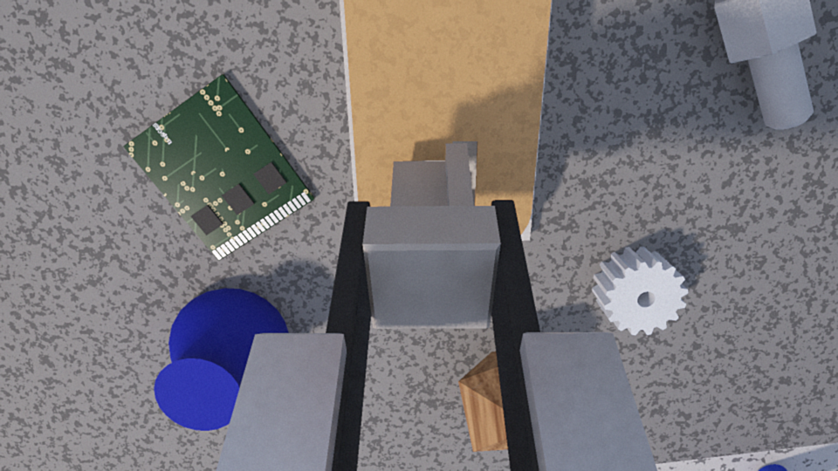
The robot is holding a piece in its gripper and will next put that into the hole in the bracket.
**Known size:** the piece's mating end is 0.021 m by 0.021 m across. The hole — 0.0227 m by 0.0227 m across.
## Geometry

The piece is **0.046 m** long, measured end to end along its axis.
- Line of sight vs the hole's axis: 20.5 degrees
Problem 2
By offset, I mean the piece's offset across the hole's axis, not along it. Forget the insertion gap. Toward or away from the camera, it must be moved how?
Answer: Away from the camera
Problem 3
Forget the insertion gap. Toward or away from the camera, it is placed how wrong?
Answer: Too much toward the camera
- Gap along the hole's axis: 7 mm
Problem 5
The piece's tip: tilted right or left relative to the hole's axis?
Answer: Right
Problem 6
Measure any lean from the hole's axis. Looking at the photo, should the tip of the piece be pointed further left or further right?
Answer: It should be pointed further left.
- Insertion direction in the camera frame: [0.00, -0.45, 0.89]
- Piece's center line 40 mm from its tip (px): x=431, y=273
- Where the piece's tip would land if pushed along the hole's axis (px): x=429, y=165
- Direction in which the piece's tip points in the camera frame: [0.01, -0.68, 0.73]
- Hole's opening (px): x=439, y=177
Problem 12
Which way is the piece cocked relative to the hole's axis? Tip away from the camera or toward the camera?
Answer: Toward
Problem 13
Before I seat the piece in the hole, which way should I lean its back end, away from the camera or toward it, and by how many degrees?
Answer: Toward the camera, by 16.2 degrees.
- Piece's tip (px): x=429, y=173
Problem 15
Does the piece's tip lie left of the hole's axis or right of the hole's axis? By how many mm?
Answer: Left, 3 mm
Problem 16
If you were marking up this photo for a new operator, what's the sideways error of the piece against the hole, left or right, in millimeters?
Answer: Left, 3 mm
